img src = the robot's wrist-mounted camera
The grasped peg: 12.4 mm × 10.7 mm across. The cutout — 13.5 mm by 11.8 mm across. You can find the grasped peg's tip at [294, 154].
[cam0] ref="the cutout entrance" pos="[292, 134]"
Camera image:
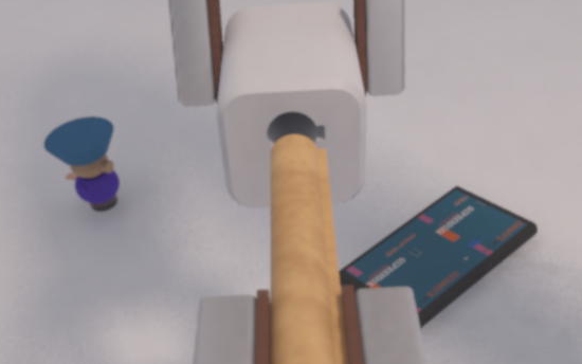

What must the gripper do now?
It's lined up and straight, so slide it straight in.
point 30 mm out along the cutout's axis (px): [295, 212]
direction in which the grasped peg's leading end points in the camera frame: [-0.02, -0.68, 0.74]
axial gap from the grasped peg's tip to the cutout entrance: 8 mm
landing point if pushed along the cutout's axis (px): [293, 134]
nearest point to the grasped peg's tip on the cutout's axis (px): [293, 154]
